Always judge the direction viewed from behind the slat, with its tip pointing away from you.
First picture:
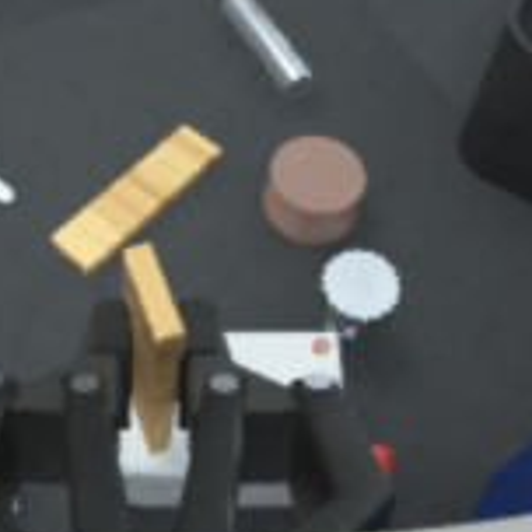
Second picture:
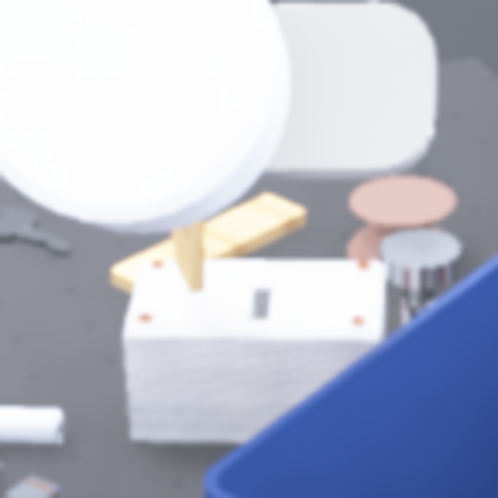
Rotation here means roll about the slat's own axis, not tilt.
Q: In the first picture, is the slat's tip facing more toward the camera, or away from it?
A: Away
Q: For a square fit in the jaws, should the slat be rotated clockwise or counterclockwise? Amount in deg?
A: Clockwise, 19 degrees
